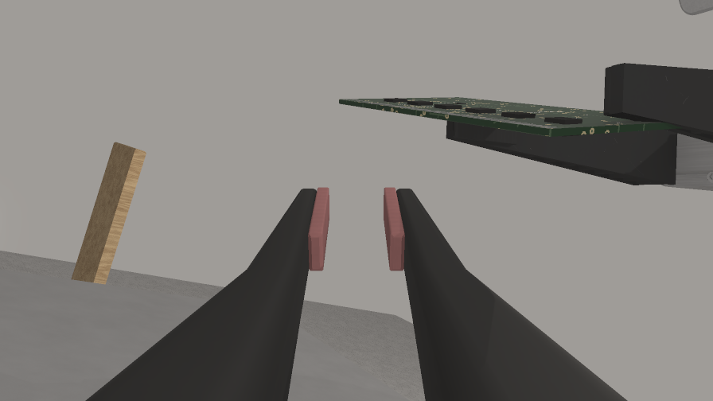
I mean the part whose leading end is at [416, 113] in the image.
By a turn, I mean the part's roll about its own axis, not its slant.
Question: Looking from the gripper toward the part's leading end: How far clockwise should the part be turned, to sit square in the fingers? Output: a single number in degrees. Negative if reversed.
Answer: 12
